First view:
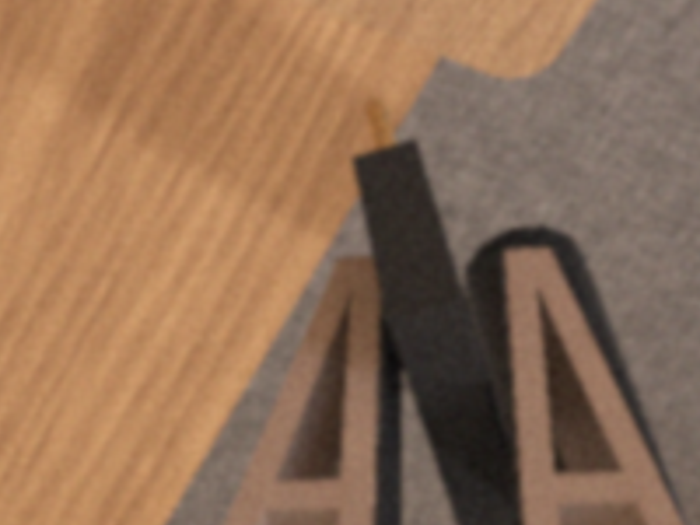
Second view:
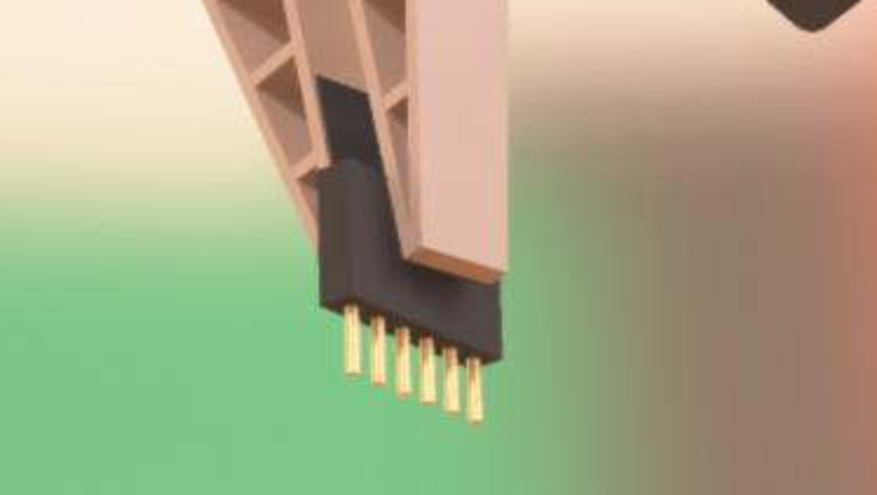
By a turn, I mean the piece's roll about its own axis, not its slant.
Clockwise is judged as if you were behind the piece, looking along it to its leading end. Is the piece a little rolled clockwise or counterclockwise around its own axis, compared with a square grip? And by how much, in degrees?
Counterclockwise, 9°
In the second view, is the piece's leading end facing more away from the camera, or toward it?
Toward
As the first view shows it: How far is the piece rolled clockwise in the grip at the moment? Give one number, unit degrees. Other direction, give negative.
-9
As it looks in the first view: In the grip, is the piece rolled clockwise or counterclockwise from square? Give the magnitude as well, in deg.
Counterclockwise, 9°
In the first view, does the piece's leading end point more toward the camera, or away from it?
Away
